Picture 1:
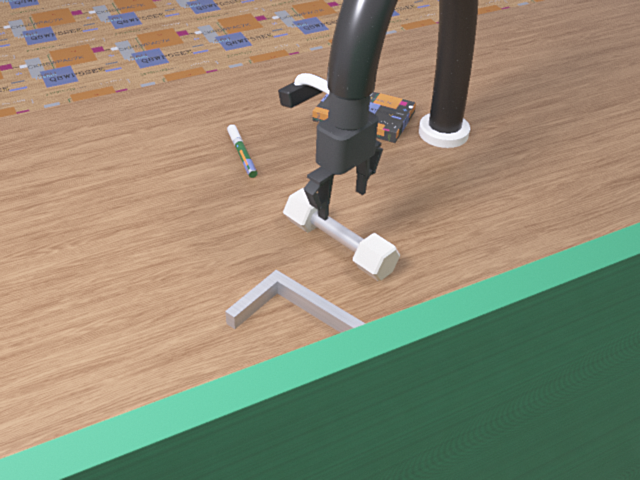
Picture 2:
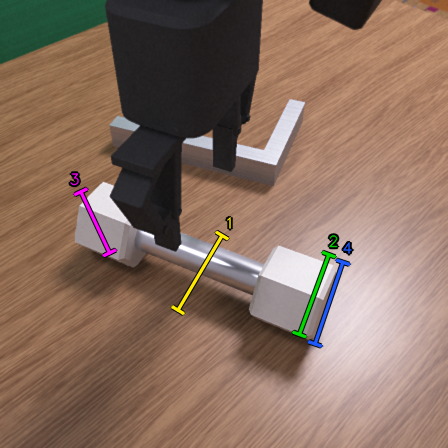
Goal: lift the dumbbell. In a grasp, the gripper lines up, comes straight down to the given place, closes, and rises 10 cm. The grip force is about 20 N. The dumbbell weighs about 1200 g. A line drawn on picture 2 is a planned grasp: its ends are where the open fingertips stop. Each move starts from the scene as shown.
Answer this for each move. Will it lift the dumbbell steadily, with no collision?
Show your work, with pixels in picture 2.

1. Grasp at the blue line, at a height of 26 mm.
Open fingertips: (315, 343) and (342, 262)
Way in: clear.
The fingers overlap it by 24 mm from their tips.
They meet a corner or a slope.
That's too steep for friction to hold.
Answer: No.

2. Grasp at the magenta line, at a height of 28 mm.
Open fingertips: (80, 191) and (109, 252)
Way in: a finger hits the dumbbell at (117, 241).
Answer: No.
